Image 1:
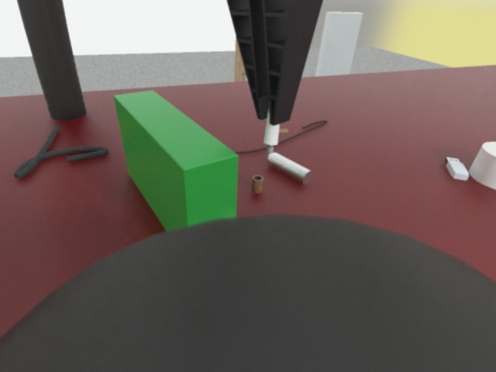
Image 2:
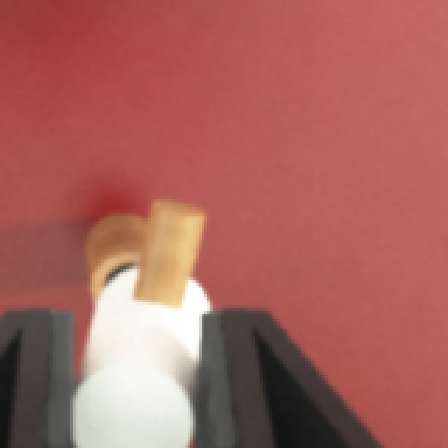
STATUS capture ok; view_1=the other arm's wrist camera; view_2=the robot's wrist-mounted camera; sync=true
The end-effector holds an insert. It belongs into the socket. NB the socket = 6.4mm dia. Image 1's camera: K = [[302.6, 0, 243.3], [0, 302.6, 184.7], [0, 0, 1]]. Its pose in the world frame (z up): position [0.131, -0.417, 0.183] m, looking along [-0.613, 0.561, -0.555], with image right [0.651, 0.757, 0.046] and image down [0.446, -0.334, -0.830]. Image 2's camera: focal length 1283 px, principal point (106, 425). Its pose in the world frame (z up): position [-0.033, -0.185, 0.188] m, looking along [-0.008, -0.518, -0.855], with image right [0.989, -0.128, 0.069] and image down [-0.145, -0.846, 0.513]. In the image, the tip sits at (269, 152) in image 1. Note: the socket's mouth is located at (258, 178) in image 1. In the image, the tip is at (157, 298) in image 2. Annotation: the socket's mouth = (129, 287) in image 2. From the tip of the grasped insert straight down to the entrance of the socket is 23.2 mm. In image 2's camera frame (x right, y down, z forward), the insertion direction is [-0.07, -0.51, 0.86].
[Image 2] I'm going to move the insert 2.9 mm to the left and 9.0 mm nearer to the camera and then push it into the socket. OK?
No. That move goes the wrong way. Swing the insert's tail end 7° to the right and 11° further from the camera, pivoting on its tip. Move the insert 2.9 mm to the left and 9.0 mm further from the camera. Then slide it straight in.
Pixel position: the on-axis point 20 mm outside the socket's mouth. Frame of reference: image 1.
(259, 158)
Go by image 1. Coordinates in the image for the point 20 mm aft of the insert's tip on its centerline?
(272, 129)
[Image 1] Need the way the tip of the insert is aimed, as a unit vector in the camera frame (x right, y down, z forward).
[-0.09, 0.93, 0.35]
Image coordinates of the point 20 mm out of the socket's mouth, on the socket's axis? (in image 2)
(144, 361)
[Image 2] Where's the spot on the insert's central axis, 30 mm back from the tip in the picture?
(136, 395)
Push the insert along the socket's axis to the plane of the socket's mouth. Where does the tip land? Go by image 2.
(138, 217)
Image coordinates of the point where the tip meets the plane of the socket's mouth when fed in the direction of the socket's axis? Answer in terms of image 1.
(267, 175)
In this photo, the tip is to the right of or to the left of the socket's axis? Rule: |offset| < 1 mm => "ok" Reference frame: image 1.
right
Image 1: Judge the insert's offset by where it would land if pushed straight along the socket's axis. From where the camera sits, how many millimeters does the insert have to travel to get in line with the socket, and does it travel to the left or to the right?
7.9 mm, to the left
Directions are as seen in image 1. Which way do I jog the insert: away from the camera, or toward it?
toward
